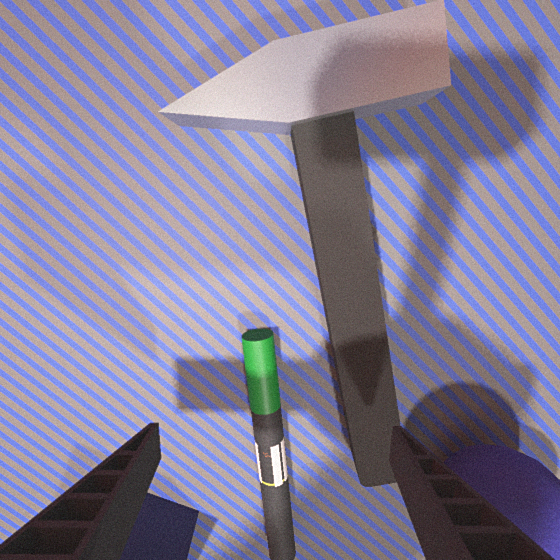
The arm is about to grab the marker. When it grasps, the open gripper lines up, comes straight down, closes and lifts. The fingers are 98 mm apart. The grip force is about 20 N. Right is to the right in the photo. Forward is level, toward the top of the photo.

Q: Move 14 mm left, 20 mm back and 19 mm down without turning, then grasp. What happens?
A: The fingers miss it, and close on air.
